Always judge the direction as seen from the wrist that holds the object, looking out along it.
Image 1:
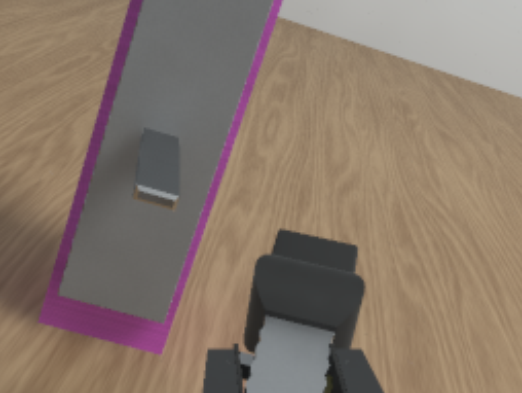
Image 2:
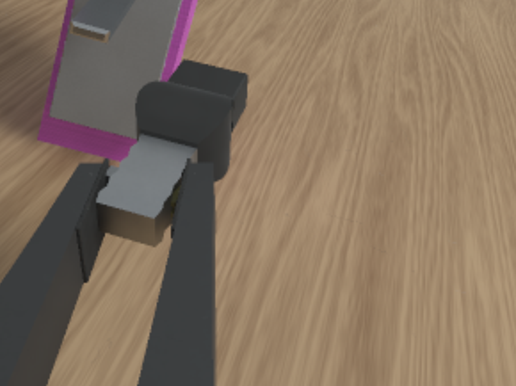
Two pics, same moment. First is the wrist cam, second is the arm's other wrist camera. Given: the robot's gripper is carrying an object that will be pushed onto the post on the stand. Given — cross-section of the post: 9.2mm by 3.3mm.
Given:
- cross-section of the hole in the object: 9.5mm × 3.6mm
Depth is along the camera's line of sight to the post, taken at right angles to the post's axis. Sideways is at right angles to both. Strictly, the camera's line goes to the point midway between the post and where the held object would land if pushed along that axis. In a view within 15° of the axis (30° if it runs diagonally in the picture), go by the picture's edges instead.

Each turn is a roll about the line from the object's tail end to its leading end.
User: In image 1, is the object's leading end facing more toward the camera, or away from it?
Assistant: Away
